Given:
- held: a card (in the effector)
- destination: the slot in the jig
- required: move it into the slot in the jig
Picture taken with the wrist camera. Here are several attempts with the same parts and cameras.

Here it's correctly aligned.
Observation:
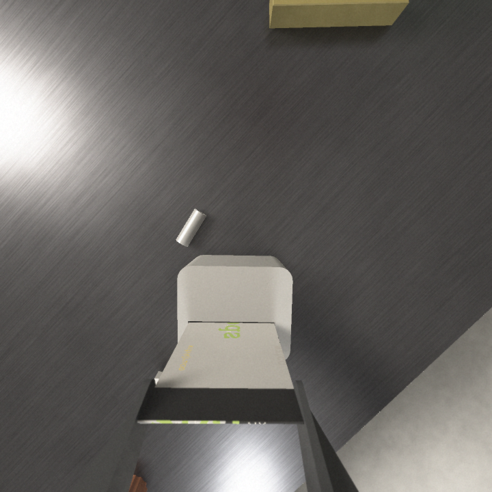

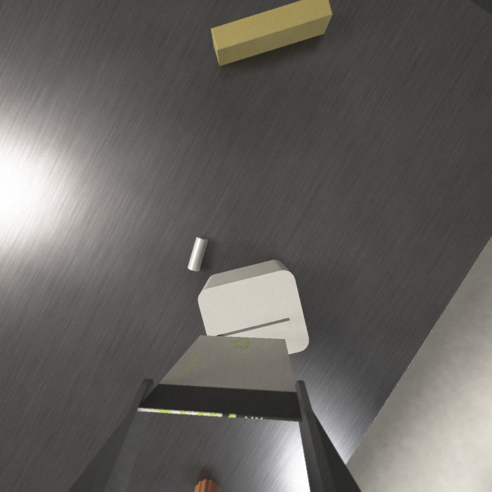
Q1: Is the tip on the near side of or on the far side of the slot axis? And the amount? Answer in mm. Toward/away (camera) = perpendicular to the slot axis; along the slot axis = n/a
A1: 5 mm to the near side

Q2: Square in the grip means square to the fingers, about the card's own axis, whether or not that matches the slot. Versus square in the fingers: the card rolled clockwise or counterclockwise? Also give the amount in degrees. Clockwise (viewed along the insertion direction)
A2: 0 deg

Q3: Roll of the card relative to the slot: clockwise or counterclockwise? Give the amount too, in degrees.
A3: 15 deg clockwise

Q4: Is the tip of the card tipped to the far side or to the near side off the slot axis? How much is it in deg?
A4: 8 deg to the far side

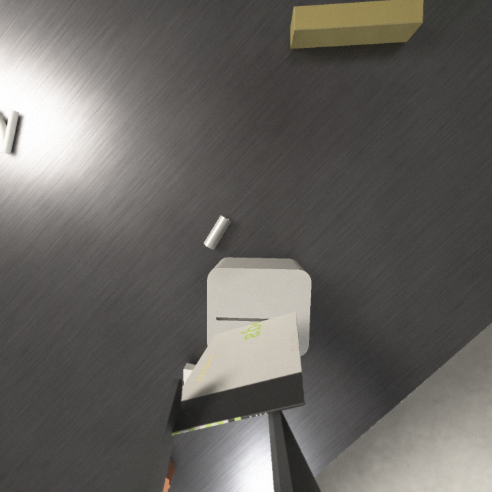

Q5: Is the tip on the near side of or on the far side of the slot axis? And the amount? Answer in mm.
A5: 5 mm to the near side

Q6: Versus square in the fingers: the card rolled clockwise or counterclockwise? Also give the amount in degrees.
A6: 20 deg counterclockwise

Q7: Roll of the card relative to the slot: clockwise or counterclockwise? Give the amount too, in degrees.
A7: 20 deg counterclockwise

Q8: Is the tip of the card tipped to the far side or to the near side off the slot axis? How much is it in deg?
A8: 0 deg

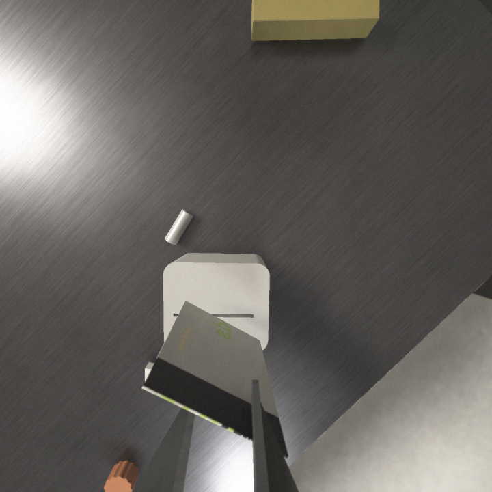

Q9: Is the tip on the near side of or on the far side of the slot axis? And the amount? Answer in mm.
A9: 3 mm to the near side

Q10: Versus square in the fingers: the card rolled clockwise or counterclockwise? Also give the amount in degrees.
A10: 29 deg clockwise

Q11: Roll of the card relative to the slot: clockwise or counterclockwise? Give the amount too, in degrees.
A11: 29 deg clockwise

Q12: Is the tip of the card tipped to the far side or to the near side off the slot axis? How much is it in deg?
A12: 1 deg to the near side

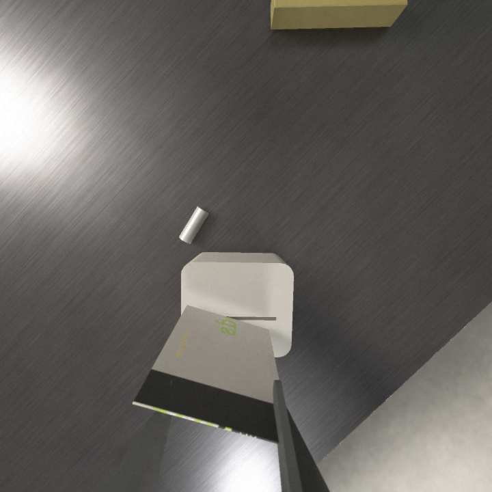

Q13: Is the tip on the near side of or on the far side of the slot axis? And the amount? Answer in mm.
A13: 2 mm to the near side

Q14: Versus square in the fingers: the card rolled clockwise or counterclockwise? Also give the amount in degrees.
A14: 17 deg clockwise

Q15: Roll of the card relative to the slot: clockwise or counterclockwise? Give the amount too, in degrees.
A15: 17 deg clockwise

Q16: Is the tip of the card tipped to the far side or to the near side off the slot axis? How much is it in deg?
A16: 3 deg to the near side

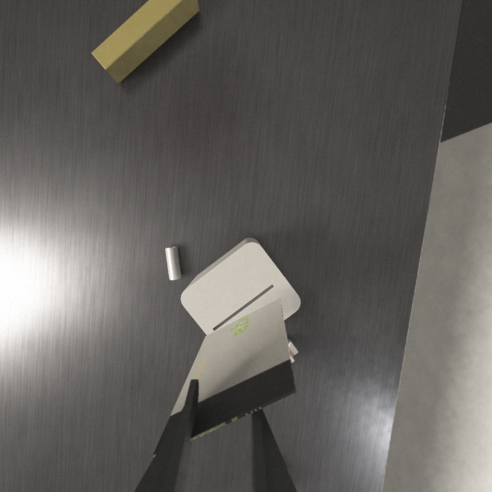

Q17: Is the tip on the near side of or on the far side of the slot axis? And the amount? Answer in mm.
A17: 3 mm to the near side

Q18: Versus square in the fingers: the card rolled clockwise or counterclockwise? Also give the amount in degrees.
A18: 30 deg counterclockwise

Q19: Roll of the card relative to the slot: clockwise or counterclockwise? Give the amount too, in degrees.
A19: 8 deg clockwise

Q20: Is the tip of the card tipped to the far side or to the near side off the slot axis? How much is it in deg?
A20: 3 deg to the near side

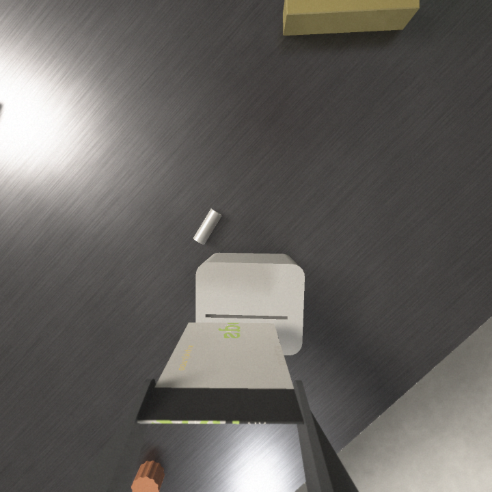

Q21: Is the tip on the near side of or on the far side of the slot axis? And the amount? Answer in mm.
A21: 2 mm to the far side

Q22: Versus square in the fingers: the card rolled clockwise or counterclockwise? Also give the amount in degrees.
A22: 0 deg

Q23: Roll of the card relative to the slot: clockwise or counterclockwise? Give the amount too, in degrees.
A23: 0 deg

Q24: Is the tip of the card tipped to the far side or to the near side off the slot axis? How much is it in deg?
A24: 0 deg

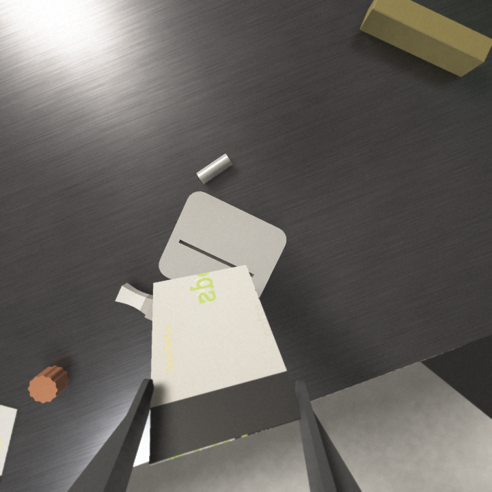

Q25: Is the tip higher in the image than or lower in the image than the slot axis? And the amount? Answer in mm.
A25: 5 mm lower

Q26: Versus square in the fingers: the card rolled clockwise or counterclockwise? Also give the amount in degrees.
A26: 4 deg counterclockwise

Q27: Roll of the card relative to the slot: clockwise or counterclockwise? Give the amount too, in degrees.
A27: 32 deg counterclockwise

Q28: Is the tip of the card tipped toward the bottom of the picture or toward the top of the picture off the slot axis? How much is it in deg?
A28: 30 deg up
